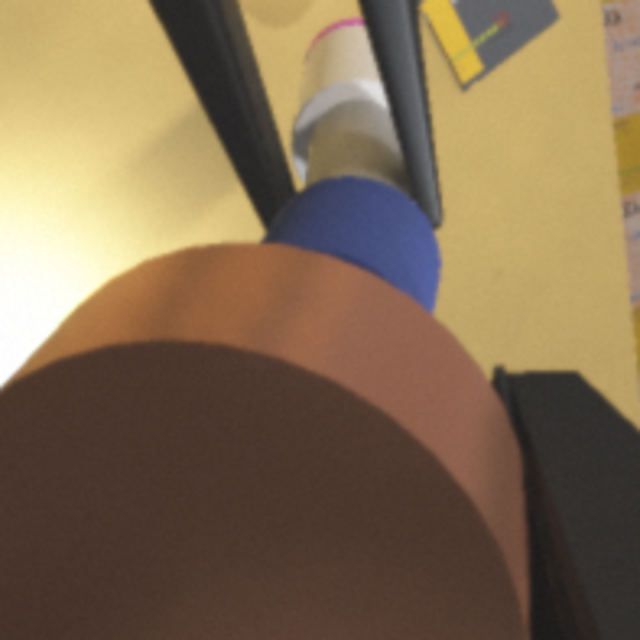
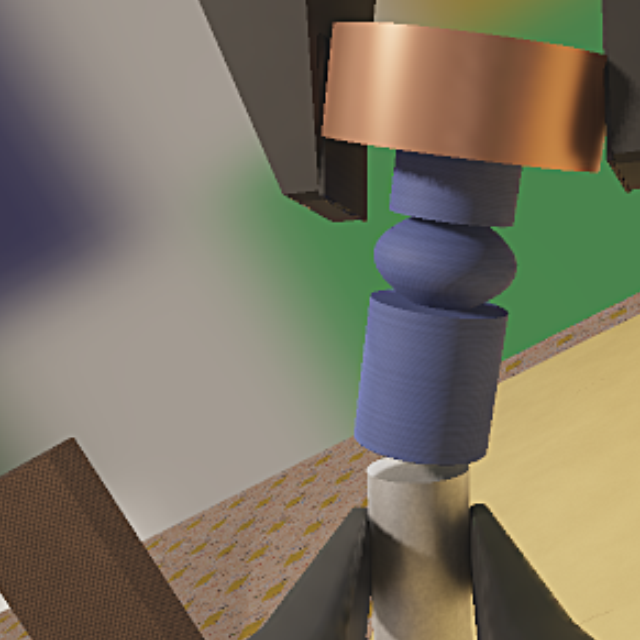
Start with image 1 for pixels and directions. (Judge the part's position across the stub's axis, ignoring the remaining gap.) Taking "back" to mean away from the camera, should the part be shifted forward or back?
back

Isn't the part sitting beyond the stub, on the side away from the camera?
No

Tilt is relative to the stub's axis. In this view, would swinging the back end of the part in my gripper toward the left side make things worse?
Yes

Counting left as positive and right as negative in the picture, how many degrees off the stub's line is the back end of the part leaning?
9°

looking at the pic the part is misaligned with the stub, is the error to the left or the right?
to the left

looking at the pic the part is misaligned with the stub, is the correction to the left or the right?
to the right

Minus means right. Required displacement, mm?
-1.1 mm
